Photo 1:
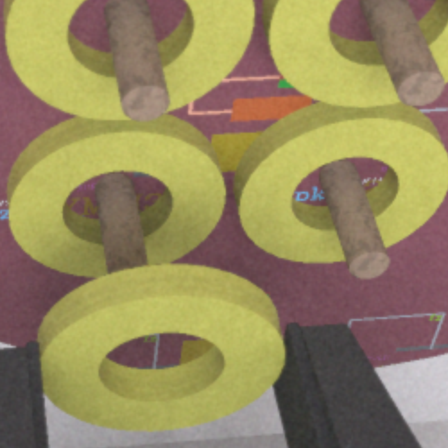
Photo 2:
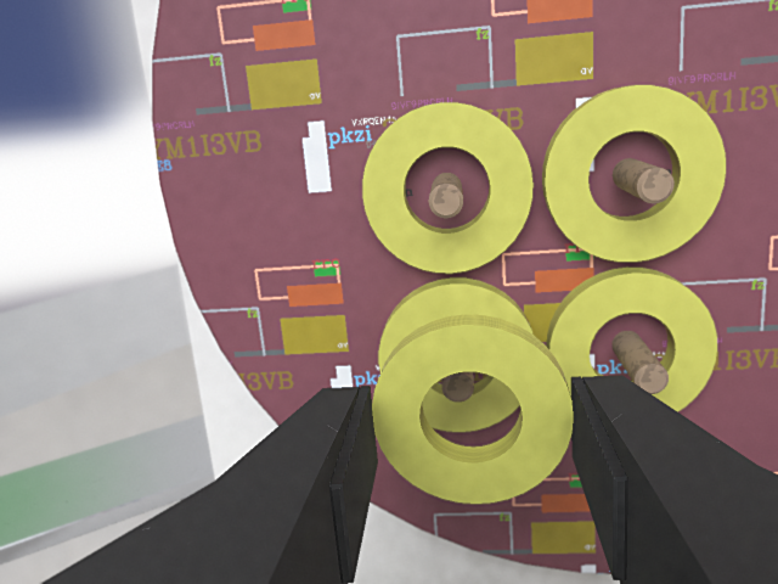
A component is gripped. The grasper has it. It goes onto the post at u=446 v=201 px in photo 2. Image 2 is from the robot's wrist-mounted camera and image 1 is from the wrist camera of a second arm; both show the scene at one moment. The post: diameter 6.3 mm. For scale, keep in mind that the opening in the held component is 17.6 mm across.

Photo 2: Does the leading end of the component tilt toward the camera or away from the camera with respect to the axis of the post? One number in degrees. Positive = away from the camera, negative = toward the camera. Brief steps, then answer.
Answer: If it were straight, the component would be seen about 25° from end-on
It's seen about 28° from end-on
Its tail end leans 28 - 25 = 3° away from the camera, so its leading end points toward the camera
So: -3
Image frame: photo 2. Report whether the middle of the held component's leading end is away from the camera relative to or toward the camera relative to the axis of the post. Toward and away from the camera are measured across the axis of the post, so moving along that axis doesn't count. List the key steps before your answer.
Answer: Photo 2: leading end at (471, 403), post at (446, 201)
Photo 1: leading end at (157, 335), post at (146, 107)
Let g be the gap along the axis, d the offset away from photo 2's camera, and s the offset to the right in photo 2
s ≈ 3.4 mm
In photo 2 it looks 35.7 mm out along the axis: 0.14 g + 0.98 d - 0.09 s = 35.7
In photo 1 it looks 32.1 mm out along the axis: 0.71 g + 0.69 d + 0.17 s = 32.1
Solving: g = 10.1 mm, d = 35.3 mm
So: away
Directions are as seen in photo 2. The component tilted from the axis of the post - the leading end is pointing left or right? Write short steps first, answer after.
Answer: Leading end at (471, 403)
10 mm back along its center line: (469, 432)
If it were straight, that would be at (472, 430)
The difference has a component of 2.9 px left
At about 6.08 px/mm, that's 2.9 / 6.08 = 0.5 mm
Its tail end leans asin(0.5 / 10) = 3° that way, so its leading end points right
So: right
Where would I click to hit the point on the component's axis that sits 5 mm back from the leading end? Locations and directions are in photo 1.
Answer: (161, 366)
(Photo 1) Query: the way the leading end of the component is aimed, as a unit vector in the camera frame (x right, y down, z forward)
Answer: [-0.06, -0.71, 0.70]
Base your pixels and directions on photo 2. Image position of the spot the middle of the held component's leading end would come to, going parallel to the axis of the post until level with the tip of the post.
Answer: (469, 380)
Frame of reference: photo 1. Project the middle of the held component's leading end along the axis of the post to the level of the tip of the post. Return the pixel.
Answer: (147, 276)
